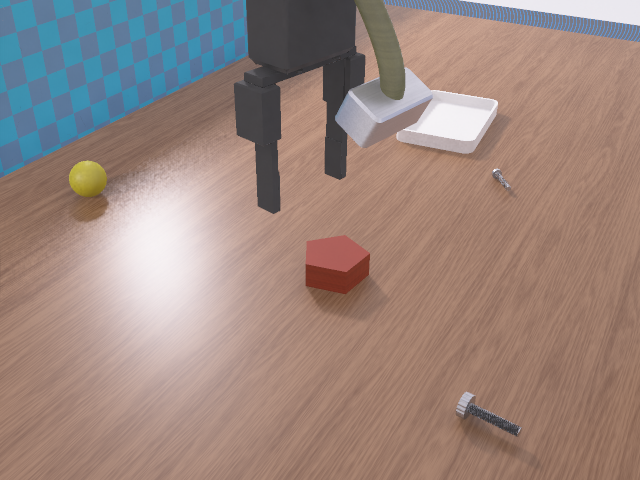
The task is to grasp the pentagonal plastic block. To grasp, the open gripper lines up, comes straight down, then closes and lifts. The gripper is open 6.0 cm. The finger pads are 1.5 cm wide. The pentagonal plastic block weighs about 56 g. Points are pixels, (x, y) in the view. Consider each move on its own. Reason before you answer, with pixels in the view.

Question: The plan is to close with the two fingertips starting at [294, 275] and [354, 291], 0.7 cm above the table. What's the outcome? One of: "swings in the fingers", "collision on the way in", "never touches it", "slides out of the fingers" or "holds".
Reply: Way in: clear.
The fingers overlap it by 1.8 cm from their tips.
Width at the pads: 4.2 cm
Once gripped, the pads press on it about 20° from head-on.
Weight: about 56 g
Center of mass: [334, 263], 2.5 cm horizontally from the middle of where it's gripped
The pads can hold that.
Answer: holds

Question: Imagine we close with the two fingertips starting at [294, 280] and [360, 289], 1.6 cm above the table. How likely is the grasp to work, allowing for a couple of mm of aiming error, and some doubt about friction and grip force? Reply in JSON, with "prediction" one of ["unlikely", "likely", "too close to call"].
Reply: Way in: clear.
Between the pads: nothing. They close 0.4 cm to the side of it.
Answer: {"prediction": "unlikely"}
